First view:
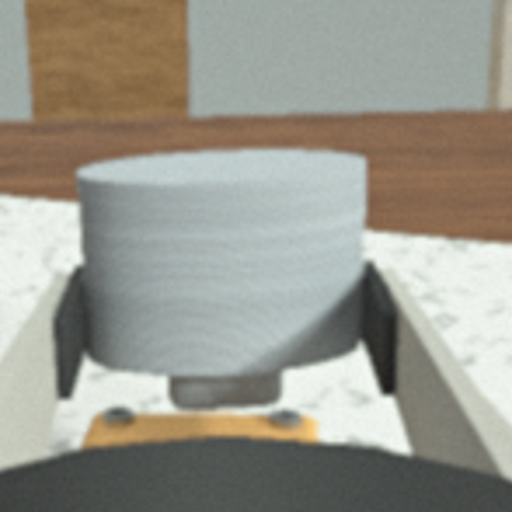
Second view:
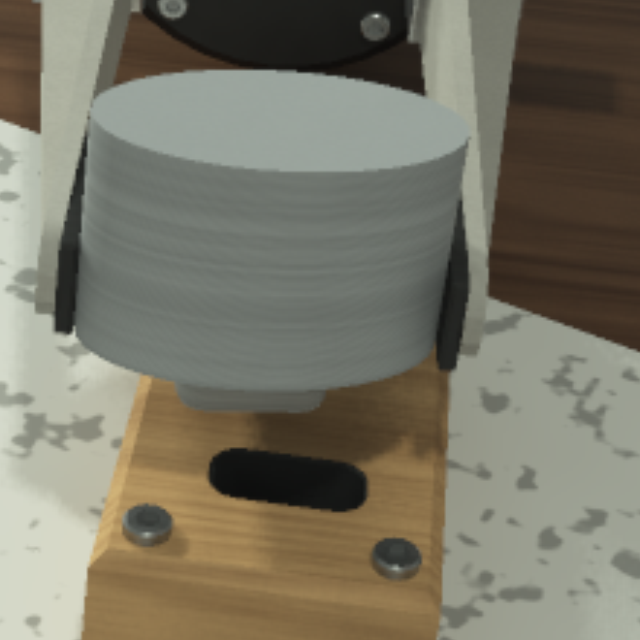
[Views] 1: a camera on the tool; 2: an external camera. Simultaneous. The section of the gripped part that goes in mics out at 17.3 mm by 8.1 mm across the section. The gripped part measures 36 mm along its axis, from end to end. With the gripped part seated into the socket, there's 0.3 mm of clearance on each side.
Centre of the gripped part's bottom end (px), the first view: [225, 399]
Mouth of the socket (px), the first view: [189, 453]
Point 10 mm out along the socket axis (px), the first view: [188, 394]
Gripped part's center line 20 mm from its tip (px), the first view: [223, 273]
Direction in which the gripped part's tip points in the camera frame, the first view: [0.03, 0.94, 0.34]
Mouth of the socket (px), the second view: [288, 479]
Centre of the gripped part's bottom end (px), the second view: [249, 391]
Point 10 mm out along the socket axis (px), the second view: [298, 409]
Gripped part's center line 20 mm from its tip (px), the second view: [267, 243]
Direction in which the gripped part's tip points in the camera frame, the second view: [-0.13, 0.89, 0.43]
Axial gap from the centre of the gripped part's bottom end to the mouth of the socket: 10 mm
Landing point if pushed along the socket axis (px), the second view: [240, 462]
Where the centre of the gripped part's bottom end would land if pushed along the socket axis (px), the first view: [226, 459]

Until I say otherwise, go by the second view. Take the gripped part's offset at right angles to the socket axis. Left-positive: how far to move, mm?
-6 mm

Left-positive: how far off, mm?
6 mm

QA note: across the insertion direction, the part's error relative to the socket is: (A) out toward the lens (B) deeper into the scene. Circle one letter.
B

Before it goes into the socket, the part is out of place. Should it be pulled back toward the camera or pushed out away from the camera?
Pulled back

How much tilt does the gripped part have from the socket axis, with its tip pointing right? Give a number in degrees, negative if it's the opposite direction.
0.0

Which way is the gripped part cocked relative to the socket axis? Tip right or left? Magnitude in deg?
0.0 degrees

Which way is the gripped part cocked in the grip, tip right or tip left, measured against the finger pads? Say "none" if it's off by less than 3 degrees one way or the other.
none

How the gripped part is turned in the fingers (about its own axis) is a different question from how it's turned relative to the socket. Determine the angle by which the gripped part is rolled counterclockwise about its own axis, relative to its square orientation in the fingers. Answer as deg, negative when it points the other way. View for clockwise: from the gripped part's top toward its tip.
7.6

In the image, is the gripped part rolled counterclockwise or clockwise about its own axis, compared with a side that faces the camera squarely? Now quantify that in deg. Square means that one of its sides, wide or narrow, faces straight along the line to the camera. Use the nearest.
9.3 degrees counterclockwise

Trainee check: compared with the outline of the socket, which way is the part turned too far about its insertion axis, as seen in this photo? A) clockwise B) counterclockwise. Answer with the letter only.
B

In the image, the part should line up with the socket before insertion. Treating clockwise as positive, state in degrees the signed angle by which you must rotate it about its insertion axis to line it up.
+11.5°

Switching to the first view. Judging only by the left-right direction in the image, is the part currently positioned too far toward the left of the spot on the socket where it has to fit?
No

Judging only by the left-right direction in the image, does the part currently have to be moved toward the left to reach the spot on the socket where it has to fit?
Yes
